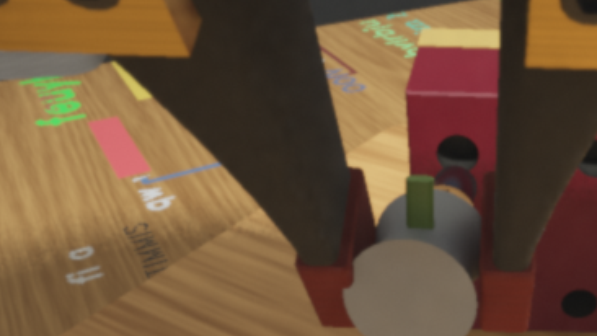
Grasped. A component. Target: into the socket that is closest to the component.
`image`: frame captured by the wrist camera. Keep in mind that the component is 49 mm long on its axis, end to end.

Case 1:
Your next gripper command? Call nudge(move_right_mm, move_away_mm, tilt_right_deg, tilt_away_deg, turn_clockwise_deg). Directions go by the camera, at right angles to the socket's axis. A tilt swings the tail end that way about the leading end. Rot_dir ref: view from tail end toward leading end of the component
nudge(-0.3, 7.2, 6, 8, 0)
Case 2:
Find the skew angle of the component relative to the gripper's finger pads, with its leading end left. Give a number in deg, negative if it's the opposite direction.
-5
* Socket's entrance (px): (457, 154)
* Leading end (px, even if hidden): (455, 185)
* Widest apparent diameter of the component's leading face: 42 px
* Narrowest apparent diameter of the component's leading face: 38 px
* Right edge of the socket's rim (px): (478, 157)
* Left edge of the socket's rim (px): (436, 151)
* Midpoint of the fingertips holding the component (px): (427, 281)
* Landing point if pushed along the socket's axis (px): (462, 128)
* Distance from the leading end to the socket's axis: 0.7 cm
